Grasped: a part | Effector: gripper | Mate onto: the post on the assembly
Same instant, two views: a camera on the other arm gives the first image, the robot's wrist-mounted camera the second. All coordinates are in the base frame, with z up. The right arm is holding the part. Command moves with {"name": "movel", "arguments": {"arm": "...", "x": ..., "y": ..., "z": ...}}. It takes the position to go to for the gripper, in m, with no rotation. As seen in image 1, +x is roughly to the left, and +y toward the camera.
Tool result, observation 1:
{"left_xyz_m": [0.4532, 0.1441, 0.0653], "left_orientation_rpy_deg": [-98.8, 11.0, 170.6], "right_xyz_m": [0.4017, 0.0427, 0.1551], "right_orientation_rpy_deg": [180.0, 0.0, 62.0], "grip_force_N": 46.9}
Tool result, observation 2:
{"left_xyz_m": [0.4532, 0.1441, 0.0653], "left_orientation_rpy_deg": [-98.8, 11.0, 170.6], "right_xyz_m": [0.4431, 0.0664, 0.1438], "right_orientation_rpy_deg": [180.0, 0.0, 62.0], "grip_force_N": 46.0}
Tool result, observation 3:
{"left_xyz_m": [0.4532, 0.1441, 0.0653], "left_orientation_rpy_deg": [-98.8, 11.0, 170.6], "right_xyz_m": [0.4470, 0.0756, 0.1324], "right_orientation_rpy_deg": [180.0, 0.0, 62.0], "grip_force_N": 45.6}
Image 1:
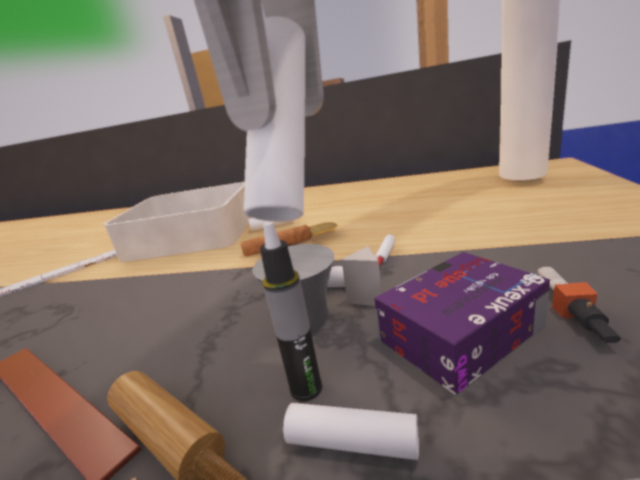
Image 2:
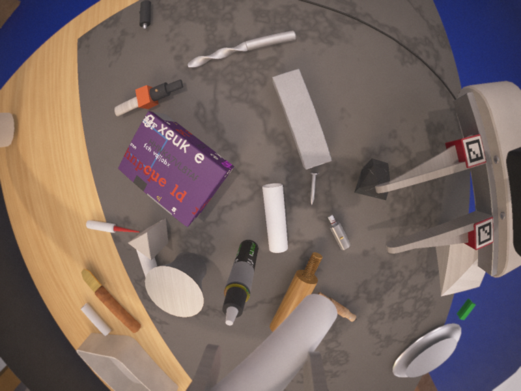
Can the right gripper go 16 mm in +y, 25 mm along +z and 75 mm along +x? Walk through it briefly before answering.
Now at [0.4470, 0.0756, 0.1324]
Move by [0.0750, 0.0160, 0.0250]
x: 0.4470 + 0.0750 = 0.5220
y: 0.0756 + 0.0160 = 0.0916
z: 0.1324 + 0.0250 = 0.1574
Answer: {"name": "movel", "arguments": {"arm": "right", "x": 0.5220, "y": 0.0916, "z": 0.1574}}

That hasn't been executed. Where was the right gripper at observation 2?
[0.4431, 0.0664, 0.1438]
